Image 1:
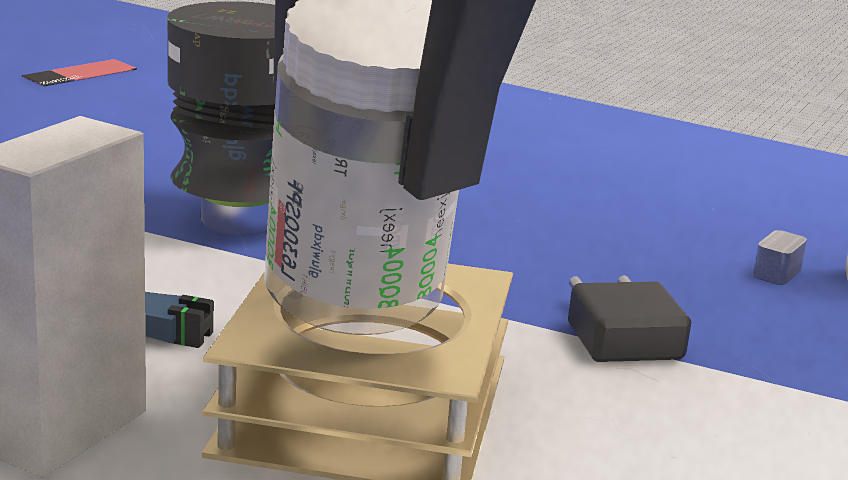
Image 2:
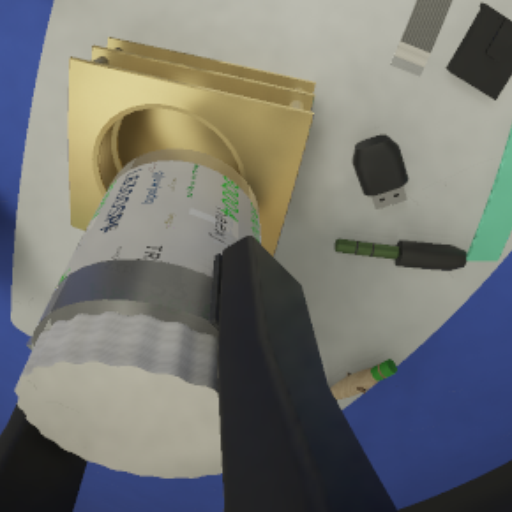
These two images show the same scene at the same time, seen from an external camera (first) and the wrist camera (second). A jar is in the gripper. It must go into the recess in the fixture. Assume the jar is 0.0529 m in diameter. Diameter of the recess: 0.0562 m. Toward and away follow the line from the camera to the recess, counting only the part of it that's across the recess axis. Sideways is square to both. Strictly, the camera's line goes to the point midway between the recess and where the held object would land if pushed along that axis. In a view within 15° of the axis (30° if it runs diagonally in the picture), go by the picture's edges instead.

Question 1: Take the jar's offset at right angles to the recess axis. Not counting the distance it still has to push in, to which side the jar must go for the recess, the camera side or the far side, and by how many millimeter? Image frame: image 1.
To the far side, 9.3 mm.
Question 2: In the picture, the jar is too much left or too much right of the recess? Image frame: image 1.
Too much left
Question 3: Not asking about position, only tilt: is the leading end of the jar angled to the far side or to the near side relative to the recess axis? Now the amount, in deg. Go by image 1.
far side, 10.0°
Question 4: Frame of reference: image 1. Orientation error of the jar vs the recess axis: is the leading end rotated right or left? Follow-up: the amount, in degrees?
left, 2.5°
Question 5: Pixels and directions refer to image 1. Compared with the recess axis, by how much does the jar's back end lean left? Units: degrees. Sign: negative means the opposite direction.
-2.5
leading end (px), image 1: [353, 284]
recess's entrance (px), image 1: [373, 307]
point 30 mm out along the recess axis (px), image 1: [378, 216]
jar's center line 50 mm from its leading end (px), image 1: [370, 136]
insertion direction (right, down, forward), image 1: [-0.07, 0.92, 0.39]
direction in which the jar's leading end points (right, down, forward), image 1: [-0.12, 0.83, 0.54]
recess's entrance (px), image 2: [165, 180]
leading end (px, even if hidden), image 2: [182, 215]
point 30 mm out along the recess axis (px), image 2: [134, 229]
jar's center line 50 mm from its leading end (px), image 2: [159, 321]
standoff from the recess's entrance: 11.6 mm
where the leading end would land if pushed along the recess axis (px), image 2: [191, 197]
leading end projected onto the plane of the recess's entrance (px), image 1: [351, 320]
